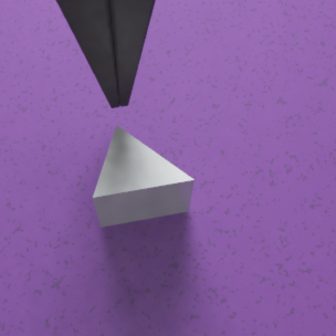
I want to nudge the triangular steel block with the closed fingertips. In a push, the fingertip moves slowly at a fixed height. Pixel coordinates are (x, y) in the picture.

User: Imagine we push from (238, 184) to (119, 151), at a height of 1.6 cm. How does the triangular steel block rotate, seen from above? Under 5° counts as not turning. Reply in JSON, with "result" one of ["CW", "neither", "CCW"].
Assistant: {"result": "CCW"}
